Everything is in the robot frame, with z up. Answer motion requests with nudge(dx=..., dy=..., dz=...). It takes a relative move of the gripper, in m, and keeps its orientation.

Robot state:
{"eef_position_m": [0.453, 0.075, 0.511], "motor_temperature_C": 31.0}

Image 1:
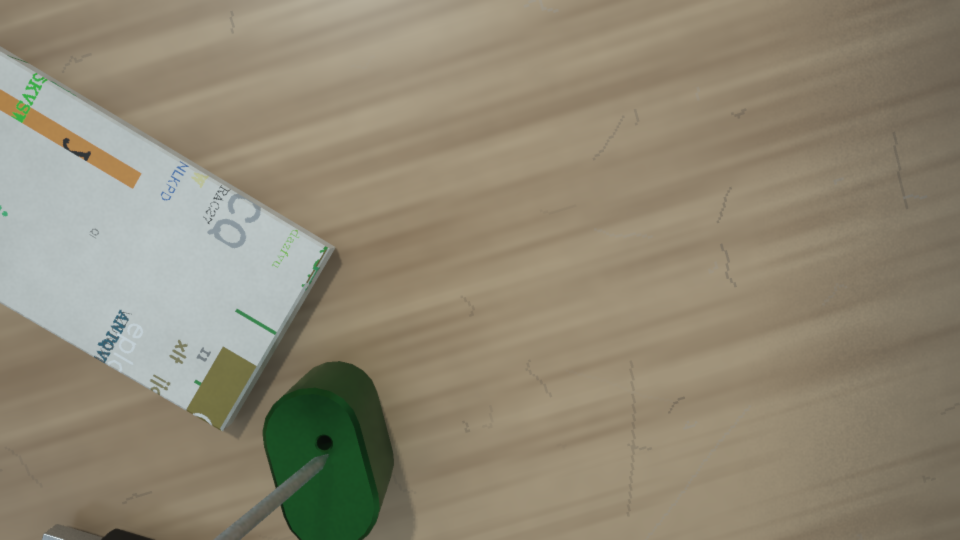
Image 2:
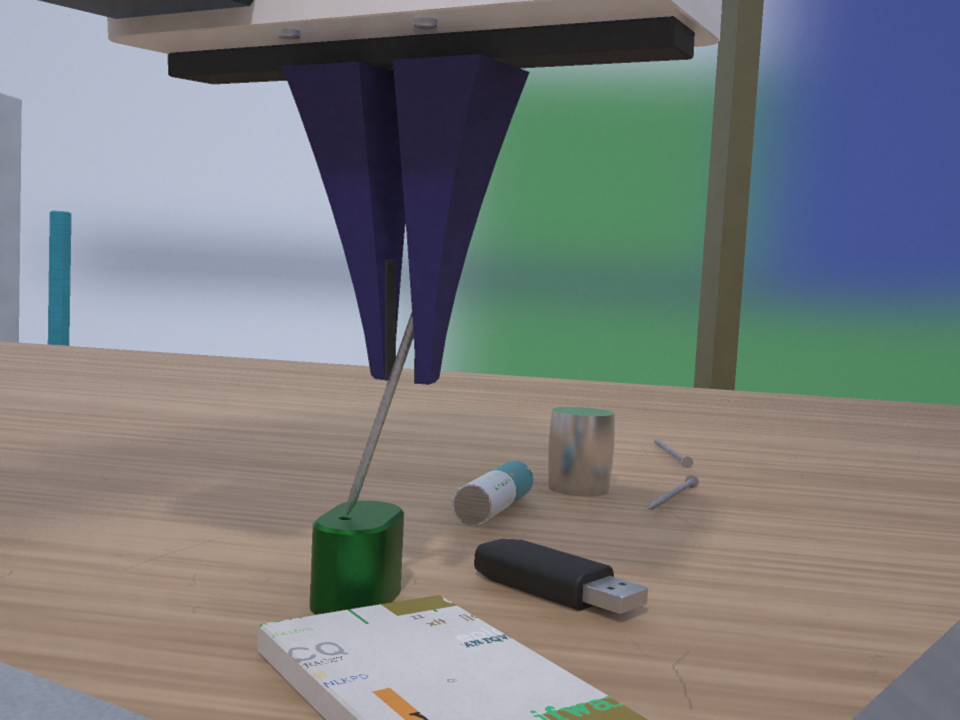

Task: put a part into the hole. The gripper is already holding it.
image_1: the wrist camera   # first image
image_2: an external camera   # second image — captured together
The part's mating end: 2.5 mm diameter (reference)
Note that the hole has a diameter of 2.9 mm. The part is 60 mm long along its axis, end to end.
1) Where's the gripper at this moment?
[0.453, 0.075, 0.511]

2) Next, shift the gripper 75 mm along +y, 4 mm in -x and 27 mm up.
nudge(dx=-0.004, dy=0.075, dz=0.027)
